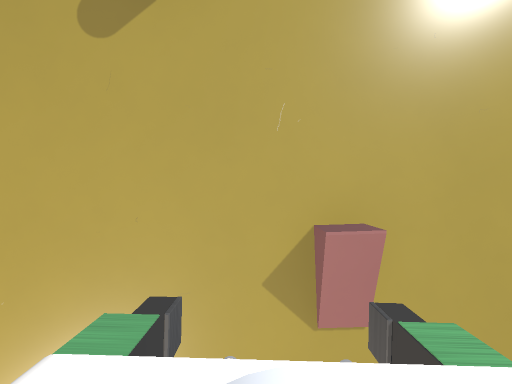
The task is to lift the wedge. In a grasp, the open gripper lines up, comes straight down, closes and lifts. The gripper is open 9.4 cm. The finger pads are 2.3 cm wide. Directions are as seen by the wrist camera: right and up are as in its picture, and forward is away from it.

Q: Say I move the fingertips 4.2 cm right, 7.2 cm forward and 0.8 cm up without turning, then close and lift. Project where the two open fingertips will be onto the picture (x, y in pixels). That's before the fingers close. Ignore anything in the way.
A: (262, 268) and (389, 271)

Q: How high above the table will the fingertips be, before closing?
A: 1.4 cm

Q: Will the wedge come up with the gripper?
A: Yes

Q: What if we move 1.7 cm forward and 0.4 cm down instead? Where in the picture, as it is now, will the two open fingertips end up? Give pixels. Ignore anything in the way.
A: (189, 313) and (357, 318)

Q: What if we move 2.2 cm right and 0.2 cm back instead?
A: (224, 321) and (413, 326)

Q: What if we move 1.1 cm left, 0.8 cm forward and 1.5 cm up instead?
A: (164, 286) and (342, 291)

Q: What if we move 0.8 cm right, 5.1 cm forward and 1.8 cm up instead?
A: (212, 261) and (352, 265)
